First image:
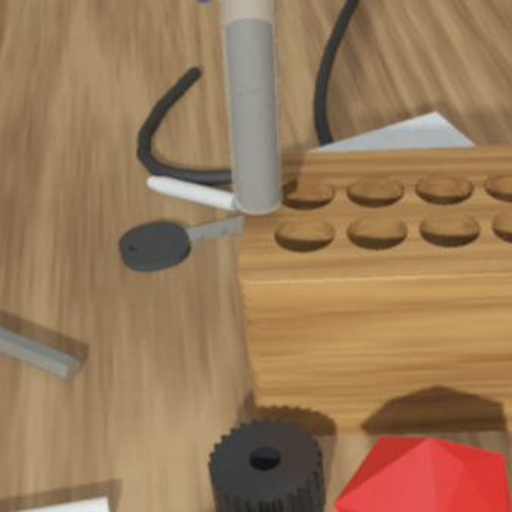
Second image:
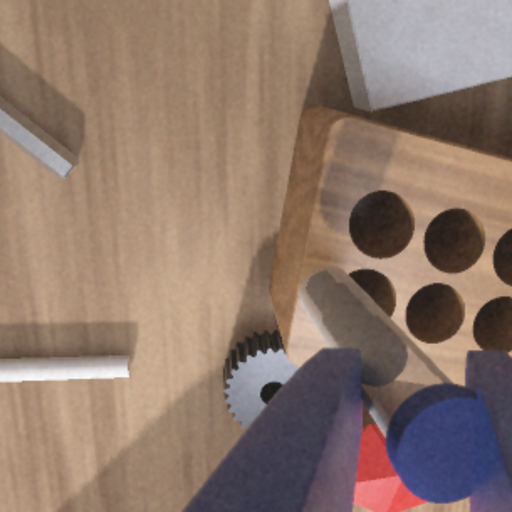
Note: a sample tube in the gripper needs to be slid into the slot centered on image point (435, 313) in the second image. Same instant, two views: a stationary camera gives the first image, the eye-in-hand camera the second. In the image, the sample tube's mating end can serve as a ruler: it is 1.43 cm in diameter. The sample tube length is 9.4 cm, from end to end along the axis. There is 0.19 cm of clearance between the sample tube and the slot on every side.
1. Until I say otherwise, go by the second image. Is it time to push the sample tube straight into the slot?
No. Swing the sample tube's rear end 3° to the left, pivoting on its leading end. Move the sample tube 32.3 mm to the right and 11.7 mm toward the bottom of the picture. Then push it straight in.
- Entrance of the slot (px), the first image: (377, 231)
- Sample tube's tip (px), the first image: (258, 203)
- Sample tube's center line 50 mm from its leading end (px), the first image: (249, 35)
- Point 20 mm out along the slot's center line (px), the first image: (376, 172)
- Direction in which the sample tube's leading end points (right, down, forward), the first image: [0.00, 0.75, 0.67]
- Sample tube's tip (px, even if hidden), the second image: (326, 291)
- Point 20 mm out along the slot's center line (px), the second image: (456, 336)
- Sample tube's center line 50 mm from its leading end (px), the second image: (375, 354)
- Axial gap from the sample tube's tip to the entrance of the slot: 9.4 mm
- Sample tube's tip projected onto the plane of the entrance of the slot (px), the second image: (321, 282)
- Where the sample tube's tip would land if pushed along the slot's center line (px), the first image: (261, 229)
